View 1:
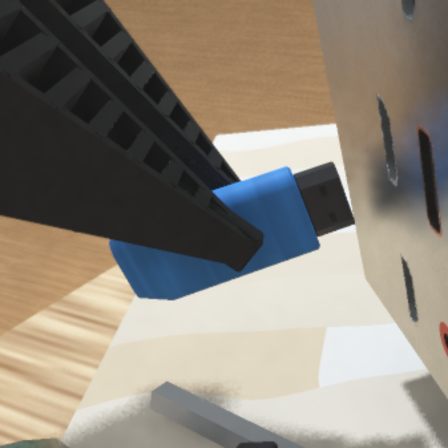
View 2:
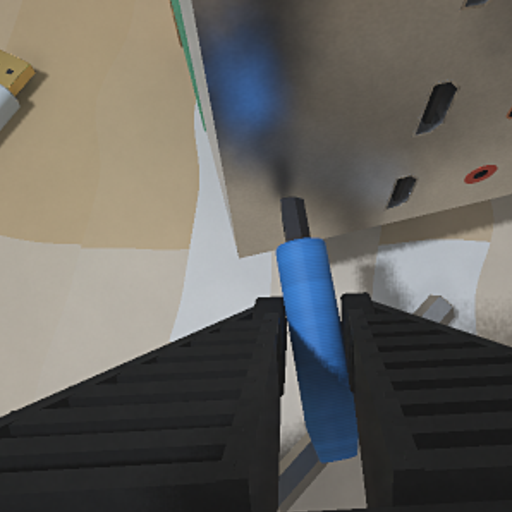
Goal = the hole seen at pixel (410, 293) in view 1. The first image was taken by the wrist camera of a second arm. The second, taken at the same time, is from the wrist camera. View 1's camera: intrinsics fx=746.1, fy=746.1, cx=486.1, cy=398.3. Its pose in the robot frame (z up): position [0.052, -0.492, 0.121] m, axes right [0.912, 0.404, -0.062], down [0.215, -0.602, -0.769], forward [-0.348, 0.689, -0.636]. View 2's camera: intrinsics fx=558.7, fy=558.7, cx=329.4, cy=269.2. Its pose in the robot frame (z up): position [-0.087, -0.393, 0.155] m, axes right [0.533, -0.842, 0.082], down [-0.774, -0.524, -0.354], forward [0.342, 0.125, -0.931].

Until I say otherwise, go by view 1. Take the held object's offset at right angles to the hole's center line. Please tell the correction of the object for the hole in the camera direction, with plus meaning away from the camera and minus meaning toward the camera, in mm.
-18.9 mm
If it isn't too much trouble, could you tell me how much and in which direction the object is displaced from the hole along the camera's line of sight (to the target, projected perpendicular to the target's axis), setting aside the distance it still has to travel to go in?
18.9 mm away from the camera
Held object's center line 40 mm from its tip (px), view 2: [329, 409]
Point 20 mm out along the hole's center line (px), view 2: [431, 270]
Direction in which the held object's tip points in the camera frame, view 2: [-0.19, -0.96, 0.20]
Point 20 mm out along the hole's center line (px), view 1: [314, 320]
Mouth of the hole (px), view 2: [401, 192]
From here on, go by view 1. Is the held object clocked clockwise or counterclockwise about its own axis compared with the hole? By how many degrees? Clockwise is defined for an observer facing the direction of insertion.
Counterclockwise, 3 degrees
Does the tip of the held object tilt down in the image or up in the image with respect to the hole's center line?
Up
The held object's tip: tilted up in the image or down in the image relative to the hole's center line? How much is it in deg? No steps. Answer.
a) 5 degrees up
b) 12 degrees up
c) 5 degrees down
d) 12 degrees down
a
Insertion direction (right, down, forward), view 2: [-0.28, -0.90, 0.32]
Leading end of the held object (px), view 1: [345, 194]
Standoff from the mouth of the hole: 3.5 mm
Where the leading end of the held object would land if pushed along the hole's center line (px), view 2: [287, 193]
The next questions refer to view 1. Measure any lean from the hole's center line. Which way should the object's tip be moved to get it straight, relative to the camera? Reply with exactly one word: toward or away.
away
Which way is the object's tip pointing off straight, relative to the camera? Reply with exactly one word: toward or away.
toward
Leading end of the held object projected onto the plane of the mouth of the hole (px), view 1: [360, 190]
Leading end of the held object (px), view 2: [292, 208]
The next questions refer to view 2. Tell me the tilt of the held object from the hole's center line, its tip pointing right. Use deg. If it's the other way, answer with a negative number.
+7
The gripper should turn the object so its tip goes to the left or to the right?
So the tip goes to the left.
